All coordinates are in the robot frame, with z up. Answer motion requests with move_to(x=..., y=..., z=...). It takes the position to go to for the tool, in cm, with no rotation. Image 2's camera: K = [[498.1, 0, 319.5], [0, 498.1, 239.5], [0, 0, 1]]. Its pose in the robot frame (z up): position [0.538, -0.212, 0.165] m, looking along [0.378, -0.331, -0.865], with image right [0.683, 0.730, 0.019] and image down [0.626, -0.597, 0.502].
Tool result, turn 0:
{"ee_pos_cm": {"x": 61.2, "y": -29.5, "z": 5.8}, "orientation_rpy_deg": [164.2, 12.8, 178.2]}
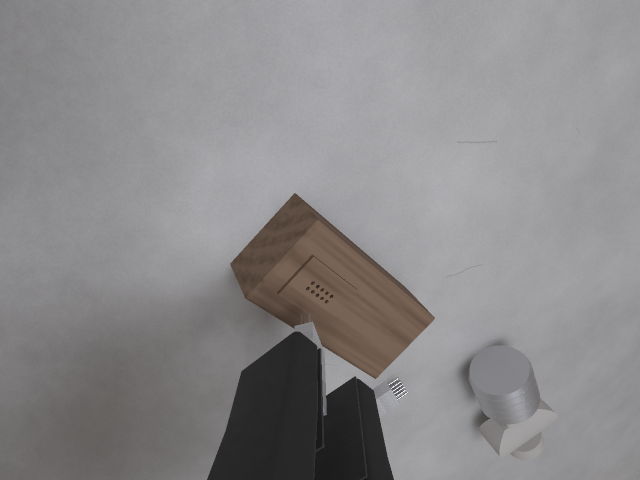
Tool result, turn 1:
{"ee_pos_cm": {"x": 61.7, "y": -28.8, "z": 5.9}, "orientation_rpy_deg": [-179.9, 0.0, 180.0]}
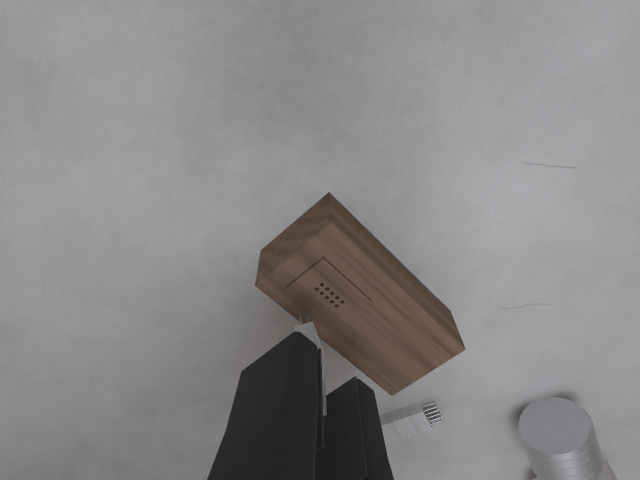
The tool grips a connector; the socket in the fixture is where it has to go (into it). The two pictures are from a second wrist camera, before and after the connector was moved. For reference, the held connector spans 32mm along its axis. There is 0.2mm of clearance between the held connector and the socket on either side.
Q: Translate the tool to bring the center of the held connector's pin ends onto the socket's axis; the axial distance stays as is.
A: move_to(x=61.7, y=-27.8, z=5.9)

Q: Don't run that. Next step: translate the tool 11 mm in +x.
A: move_to(x=62.8, y=-28.8, z=5.9)
